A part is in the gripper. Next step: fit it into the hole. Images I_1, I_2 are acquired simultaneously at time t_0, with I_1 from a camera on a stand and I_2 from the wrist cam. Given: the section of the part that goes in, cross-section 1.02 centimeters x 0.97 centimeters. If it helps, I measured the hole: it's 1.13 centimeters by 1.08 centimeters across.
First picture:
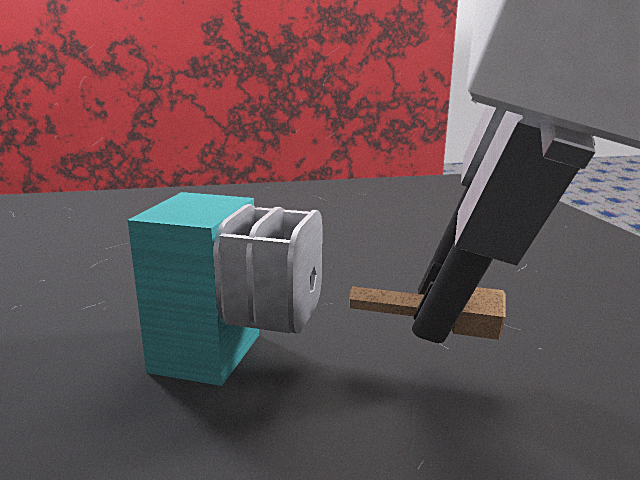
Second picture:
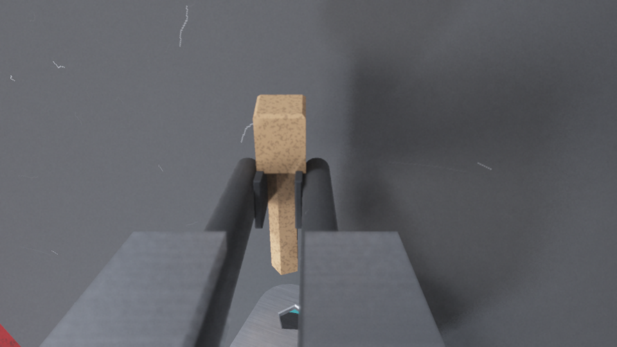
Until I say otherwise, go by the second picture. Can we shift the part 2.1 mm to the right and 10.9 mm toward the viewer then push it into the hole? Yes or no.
No. Twist the part 21.9° clockwise, as seen from its tail end. Then make that move, and guide it straight in.
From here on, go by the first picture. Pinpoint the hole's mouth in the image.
(312, 280)
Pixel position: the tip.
(350, 296)
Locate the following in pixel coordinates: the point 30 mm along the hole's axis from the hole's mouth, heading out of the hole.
(379, 288)
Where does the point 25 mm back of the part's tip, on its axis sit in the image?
(405, 303)
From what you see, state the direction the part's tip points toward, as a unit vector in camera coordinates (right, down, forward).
[-0.97, -0.10, 0.24]
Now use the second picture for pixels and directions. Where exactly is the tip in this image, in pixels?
(286, 266)
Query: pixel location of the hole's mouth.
(293, 317)
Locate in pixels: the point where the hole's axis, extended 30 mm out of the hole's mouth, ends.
(291, 259)
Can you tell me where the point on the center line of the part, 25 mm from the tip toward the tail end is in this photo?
(284, 213)
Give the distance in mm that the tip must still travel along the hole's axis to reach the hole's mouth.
16.2 mm
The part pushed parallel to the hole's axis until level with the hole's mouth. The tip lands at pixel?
(287, 295)
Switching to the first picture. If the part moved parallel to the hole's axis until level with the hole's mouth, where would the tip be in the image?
(316, 292)
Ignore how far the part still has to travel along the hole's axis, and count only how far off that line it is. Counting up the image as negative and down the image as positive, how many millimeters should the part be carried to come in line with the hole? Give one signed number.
-5.3 mm
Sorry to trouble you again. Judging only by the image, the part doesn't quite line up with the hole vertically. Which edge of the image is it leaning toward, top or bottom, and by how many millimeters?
Bottom, 5.3 mm
